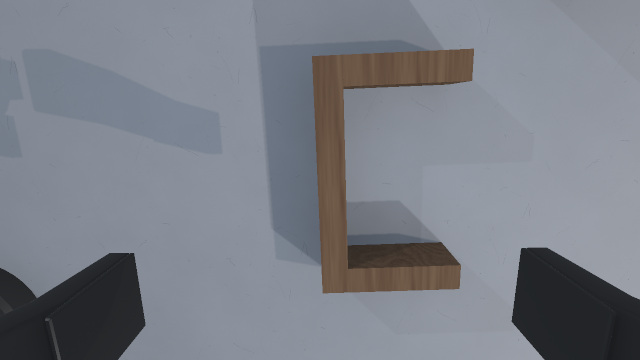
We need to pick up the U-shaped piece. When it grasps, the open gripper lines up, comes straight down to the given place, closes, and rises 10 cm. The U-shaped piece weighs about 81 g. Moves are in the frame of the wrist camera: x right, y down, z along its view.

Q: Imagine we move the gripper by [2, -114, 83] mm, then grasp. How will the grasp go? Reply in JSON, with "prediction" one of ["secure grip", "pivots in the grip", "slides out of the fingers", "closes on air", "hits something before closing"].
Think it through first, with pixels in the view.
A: Open fingertips: [228, 27] and [426, 23]
Their height above the table: 18 mm
Way in: clear.
Between the pads: nothing. They close 4 mm to the side of it.
Answer: {"prediction": "closes on air"}
